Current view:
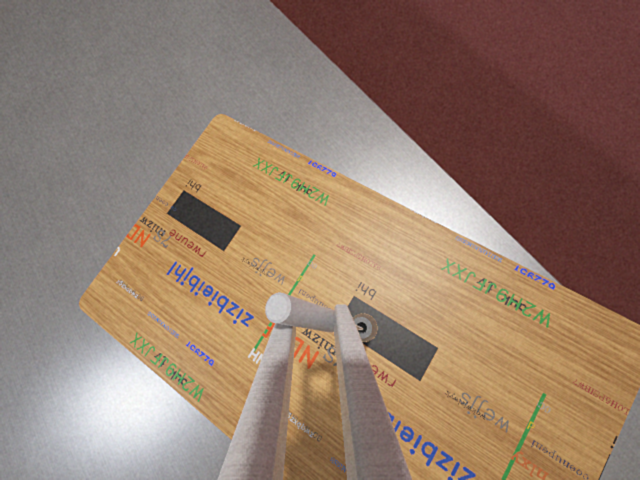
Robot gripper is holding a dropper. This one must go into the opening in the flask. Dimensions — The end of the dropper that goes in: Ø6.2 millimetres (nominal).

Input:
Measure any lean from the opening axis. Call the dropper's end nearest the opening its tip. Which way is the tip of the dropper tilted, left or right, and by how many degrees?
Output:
Right, 17 degrees

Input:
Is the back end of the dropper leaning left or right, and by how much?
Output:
Left, 17°

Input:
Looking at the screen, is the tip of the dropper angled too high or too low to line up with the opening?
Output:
Too low

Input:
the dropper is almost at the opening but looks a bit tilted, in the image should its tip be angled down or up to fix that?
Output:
its tip should be angled up.
